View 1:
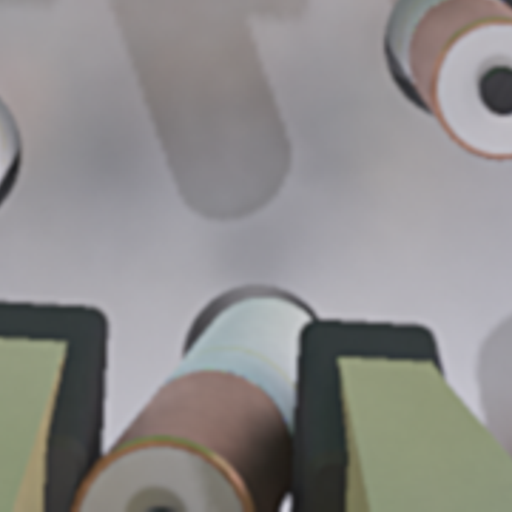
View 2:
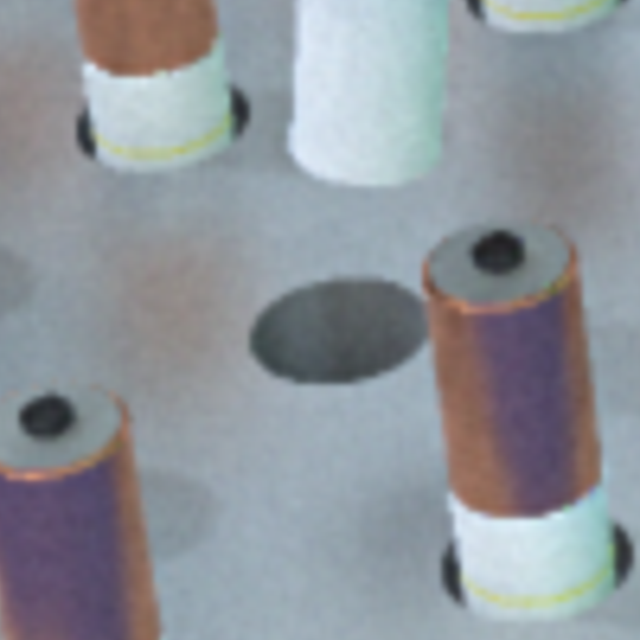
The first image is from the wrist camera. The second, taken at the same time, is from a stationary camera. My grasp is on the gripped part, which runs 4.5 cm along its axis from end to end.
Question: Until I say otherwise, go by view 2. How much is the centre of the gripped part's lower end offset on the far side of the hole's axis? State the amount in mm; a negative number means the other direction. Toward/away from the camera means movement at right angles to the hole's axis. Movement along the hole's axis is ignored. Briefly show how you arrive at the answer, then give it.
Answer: View 2: tip at (365, 153), hole at (340, 330)
View 1: tip at (266, 367), hole at (257, 362)
Let g be the gap along the axis, d the offset away from view 2's camera, and s the offset to the right in view 2
s ≈ 3.5 mm
In view 2 it looks 12.0 mm out along the axis: 0.82 g + 0.57 d = 12.0
In view 1 it looks 0.7 mm across the axis (right is positive): -0.83 d - 0.56 s = 0.7
Solving: g = 16.9 mm, d = -3.2 mm
Answer: -3.2
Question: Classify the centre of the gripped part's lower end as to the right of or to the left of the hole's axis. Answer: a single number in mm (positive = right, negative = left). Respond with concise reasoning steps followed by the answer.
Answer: Tip at (365, 153), hole at (340, 330)
Gap along the axis ≈ 16.7 mm
Pushed straight in, it lands at (392, 349)
Its miss has a component of 48.9 px right
Scale that way ≈ 14.0 px/mm
Offset = 48.9 / 14.0 = 3.5 mm
Answer: 3.5
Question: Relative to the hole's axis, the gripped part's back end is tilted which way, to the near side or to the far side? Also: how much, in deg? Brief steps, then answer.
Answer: If it were straight, the gripped part would be seen about 57° from end-on
It's seen about 61° from end-on
Its back end leans 61 - 57 = 4° to the far side, so its tip points to the near side
Answer: 4 degrees to the far side
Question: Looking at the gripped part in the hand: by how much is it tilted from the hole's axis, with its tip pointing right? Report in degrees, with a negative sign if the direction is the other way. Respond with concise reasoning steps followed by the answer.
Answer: Tip at (365, 153)
10 mm back along its center line: (372, 27)
If it were straight, that would be at (349, 34)
The difference has a component of 23.6 px right
At about 14.35 px/mm, that's 23.6 / 14.35 = 1.6 mm
Its back end leans asin(1.6 / 10) = 9° that way, so its tip points left
Answer: -9
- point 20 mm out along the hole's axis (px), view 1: (261, 445)
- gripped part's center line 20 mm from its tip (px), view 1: (228, 431)
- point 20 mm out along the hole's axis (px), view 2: (308, 97)
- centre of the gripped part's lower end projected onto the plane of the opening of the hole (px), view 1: (262, 307)
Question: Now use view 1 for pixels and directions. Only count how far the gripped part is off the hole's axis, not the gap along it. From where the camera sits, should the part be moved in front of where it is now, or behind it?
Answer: behind
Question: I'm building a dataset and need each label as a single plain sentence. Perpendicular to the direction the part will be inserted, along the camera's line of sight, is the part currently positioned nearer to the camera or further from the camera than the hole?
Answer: It is positioned nearer to the camera.
